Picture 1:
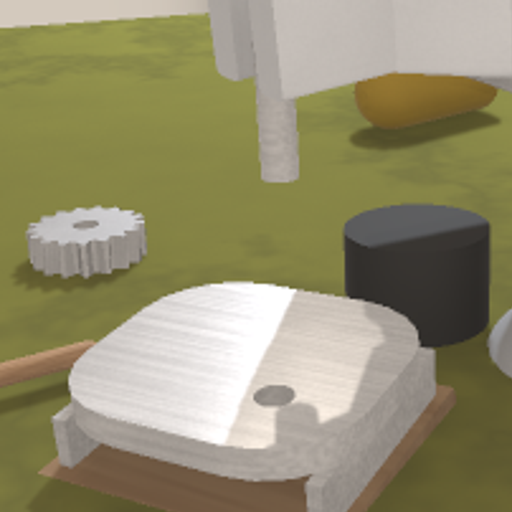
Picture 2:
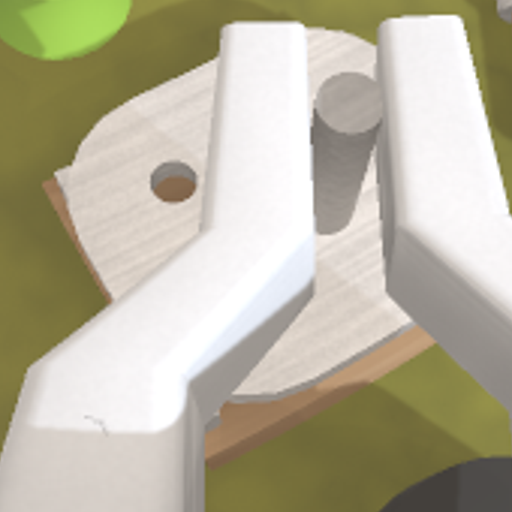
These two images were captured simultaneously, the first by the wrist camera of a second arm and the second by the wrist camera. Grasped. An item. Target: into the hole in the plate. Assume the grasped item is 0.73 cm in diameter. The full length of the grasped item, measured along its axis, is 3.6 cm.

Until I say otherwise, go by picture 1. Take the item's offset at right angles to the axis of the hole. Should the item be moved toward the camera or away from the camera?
toward the camera
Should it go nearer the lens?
Yes
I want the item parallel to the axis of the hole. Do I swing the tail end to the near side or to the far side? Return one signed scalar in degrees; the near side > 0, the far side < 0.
3
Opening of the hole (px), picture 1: (274, 395)
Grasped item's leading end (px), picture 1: (280, 177)
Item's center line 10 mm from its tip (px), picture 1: (277, 126)
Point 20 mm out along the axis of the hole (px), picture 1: (264, 296)
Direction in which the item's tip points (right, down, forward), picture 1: [0.05, 0.94, 0.34]
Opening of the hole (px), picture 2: (173, 181)
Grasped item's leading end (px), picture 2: (325, 209)
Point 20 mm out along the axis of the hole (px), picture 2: (164, 131)
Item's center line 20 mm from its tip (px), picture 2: (338, 156)
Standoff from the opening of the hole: 31.5 mm
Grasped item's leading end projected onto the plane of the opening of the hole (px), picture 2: (317, 279)
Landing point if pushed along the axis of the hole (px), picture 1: (293, 322)
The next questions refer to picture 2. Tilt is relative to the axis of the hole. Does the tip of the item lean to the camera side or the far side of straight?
It leans to the far side, by 3°.
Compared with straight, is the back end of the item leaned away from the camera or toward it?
Toward the camera
